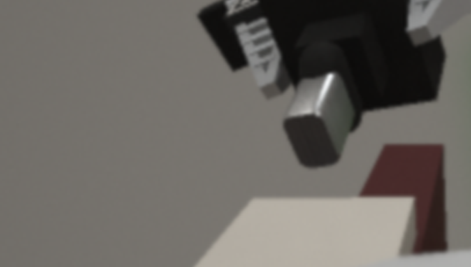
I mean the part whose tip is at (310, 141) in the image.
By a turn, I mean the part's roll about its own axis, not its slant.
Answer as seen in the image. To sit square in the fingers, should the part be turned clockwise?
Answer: no
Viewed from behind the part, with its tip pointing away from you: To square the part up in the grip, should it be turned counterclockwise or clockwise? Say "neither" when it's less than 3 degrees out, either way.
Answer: clockwise
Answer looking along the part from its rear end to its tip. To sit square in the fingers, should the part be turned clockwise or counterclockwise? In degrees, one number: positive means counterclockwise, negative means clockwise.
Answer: -10
